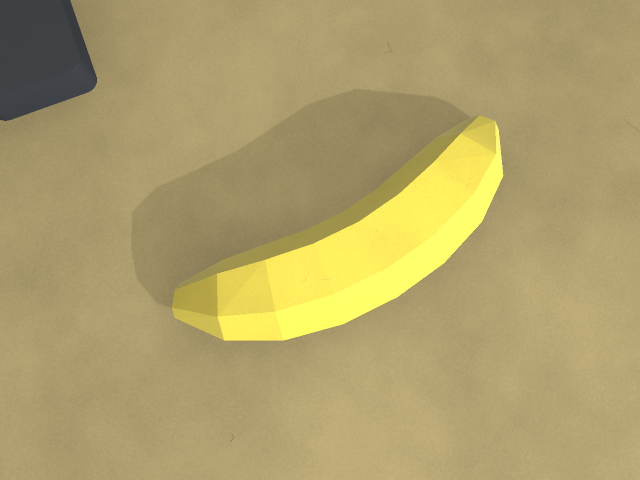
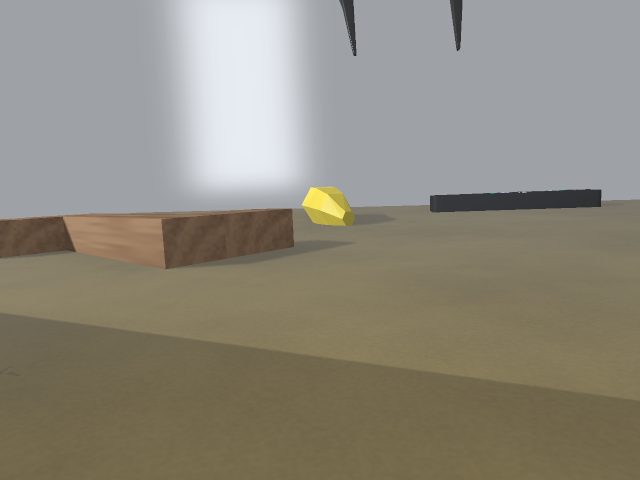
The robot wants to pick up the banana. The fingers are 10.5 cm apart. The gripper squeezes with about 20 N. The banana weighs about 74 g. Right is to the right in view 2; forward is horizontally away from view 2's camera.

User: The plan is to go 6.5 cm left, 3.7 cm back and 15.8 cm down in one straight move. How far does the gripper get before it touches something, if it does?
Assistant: All the way
